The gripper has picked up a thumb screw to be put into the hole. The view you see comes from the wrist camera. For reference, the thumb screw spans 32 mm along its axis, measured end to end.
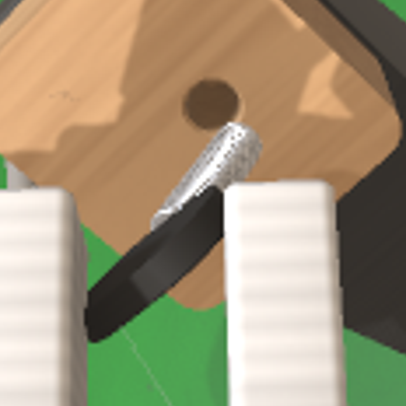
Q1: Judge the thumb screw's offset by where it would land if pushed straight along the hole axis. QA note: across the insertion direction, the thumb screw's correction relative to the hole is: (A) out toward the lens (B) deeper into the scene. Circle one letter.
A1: A
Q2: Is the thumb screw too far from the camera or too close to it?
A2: Too far from the camera, by 2.8 mm.
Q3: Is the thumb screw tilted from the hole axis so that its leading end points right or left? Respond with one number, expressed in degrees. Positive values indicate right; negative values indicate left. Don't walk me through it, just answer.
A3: 19
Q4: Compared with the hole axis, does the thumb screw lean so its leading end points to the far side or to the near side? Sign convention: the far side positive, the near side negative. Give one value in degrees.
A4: -1
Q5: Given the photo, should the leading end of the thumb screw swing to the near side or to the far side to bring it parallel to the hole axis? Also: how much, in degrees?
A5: far side, 1°
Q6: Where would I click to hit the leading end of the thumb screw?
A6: (239,143)
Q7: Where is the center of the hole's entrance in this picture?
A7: (213,107)
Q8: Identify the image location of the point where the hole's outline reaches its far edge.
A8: (214,132)
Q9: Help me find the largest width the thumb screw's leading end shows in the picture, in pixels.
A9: 48 px
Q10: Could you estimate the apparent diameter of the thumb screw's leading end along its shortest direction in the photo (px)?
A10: 41 px
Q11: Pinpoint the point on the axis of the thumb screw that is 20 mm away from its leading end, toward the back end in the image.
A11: (174,234)
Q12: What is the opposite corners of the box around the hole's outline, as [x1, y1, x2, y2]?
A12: [185, 82, 240, 132]
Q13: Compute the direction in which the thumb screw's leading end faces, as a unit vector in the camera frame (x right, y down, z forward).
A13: [0.28, -0.47, 0.84]
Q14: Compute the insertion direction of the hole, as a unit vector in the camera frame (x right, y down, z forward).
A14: [-0.04, -0.46, 0.89]
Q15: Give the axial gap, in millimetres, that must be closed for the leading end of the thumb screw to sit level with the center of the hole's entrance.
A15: 3.3 mm
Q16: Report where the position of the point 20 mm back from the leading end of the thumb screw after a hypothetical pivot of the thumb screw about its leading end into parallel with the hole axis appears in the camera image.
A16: (246,233)
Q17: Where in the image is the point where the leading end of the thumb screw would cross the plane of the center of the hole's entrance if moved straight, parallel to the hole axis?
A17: (238,131)
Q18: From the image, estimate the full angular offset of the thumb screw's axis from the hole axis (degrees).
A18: 19°
